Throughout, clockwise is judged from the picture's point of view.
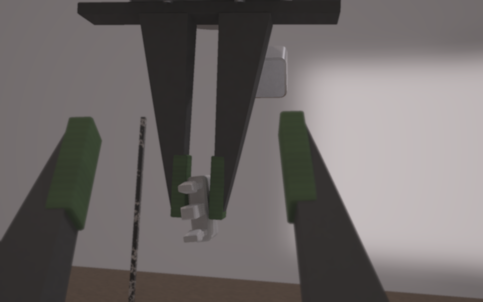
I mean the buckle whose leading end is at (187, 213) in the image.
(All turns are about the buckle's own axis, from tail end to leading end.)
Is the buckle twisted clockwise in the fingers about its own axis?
No
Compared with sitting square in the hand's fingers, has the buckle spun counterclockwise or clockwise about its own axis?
Counterclockwise
